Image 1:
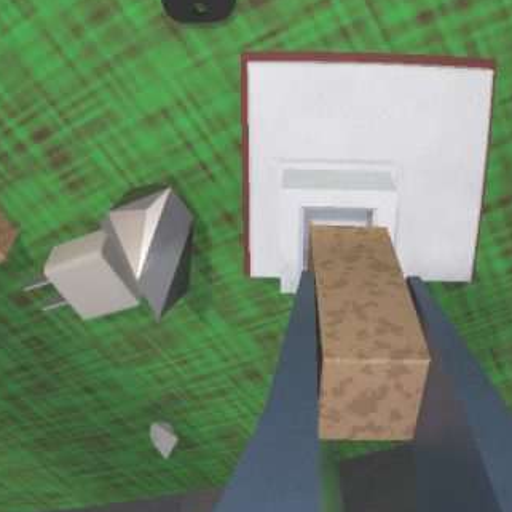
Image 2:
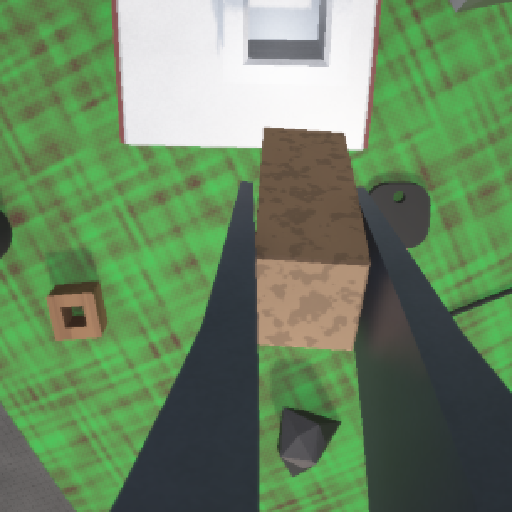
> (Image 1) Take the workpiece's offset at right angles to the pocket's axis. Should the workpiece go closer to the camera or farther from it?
Farther

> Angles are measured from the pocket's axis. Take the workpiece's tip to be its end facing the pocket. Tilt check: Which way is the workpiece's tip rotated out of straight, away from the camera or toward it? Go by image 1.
The tip is rotated 3.3° toward the camera.

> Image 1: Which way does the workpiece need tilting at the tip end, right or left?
Right
